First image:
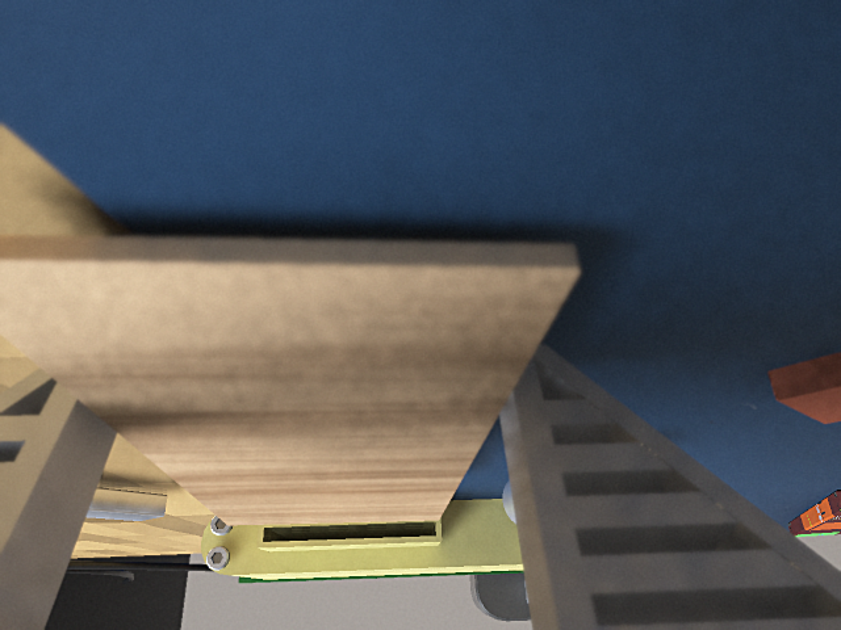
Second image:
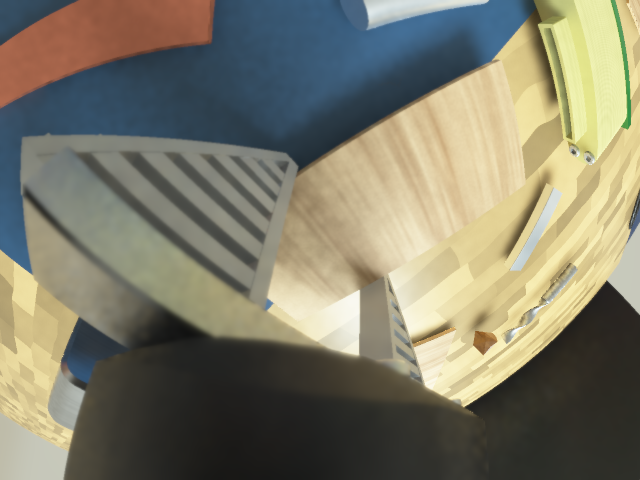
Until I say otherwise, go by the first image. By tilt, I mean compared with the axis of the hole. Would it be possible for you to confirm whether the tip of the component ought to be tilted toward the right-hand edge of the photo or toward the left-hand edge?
It ought to be tilted toward the right-hand edge.
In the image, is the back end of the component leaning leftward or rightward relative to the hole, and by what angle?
Rightward, 4°
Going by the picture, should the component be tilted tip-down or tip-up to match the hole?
tip-up
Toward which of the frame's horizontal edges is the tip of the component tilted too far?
Toward the bottom edge
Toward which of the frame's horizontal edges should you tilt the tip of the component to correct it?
Toward the top edge
